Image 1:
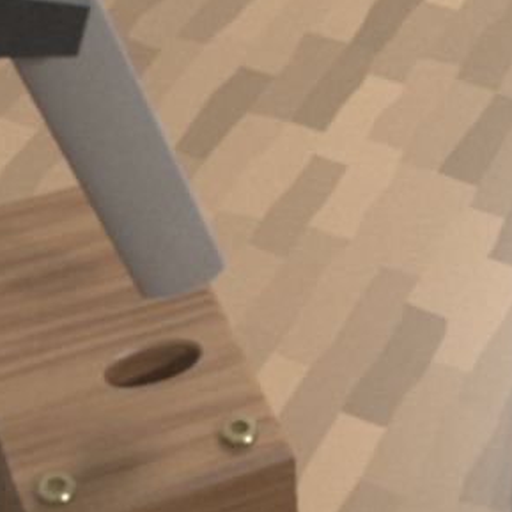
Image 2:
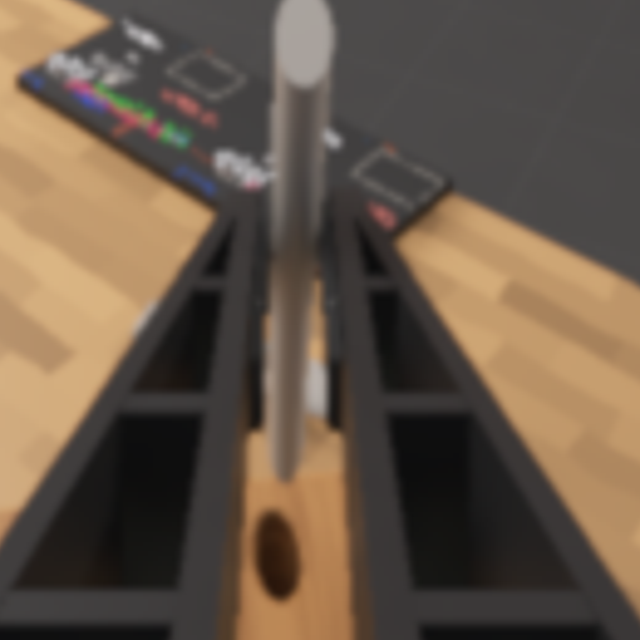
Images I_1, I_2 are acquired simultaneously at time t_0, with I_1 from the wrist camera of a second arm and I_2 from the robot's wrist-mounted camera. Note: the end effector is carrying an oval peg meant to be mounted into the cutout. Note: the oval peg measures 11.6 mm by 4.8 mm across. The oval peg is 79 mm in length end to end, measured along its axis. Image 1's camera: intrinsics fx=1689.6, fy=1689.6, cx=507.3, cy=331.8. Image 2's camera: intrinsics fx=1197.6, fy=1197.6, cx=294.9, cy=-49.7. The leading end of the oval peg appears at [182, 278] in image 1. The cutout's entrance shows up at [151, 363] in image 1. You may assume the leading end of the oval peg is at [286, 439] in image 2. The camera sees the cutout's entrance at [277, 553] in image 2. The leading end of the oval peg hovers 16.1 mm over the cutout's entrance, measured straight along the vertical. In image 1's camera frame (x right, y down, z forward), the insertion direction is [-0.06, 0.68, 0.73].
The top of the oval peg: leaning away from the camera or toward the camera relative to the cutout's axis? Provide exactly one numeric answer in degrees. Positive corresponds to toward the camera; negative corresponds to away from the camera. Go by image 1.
2
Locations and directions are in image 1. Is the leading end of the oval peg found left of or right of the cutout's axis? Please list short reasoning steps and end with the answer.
Lower end at [182, 278], cutout at [151, 363]
Gap along the axis ≈ 16.1 mm
Pushed straight in, it lands at [192, 361]
Its miss has a component of 41.1 px right
Scale that way ≈ 7.55 px/mm
Offset = 41.1 / 7.55 = 5.4 mm
So: Right
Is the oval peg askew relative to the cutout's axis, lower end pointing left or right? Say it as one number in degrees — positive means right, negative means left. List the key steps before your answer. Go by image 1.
Lower end at [182, 278]
30 mm back along its center line: [98, 115]
If it were straight, that would be at [161, 95]
The difference has a component of 64.6 px left
At about 8.9 px/mm, that's 64.6 / 8.9 = 7.3 mm
Its top leans asin(7.3 / 30) = 14° that way, so its lower end points right
So: 14
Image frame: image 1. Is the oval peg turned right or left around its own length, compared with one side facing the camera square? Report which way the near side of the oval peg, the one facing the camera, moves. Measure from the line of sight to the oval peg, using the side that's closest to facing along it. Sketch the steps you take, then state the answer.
Across its lower end, its midline runs from [140, 293] to [224, 263]
Square to the camera, that would run from [142, 298] to [222, 258]
So it's rolled about 9° left
So: Left
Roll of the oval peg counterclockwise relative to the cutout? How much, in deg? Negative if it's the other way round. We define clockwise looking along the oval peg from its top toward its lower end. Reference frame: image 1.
-8
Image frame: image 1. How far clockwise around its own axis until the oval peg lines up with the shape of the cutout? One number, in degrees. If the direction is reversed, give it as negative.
-8
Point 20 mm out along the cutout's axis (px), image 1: [136, 257]
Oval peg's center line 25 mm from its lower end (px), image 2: [290, 346]
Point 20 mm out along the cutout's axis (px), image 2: [276, 455]
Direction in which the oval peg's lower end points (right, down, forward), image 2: [-0.02, 0.72, 0.69]
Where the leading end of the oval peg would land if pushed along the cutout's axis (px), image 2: [285, 517]
